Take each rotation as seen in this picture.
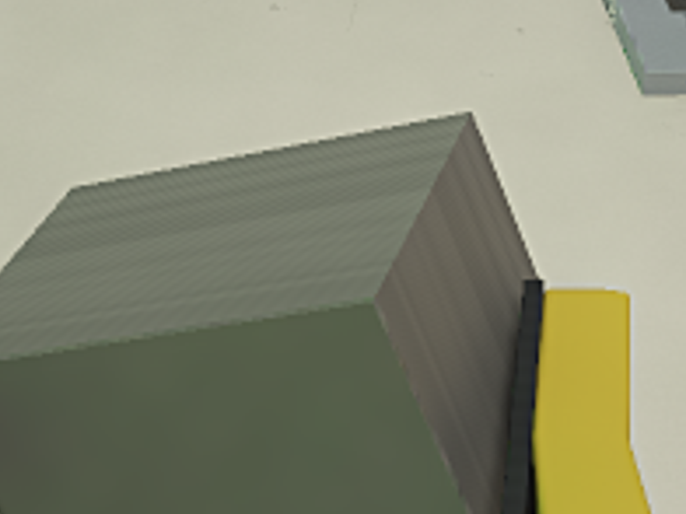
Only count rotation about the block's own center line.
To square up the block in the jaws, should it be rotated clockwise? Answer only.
yes
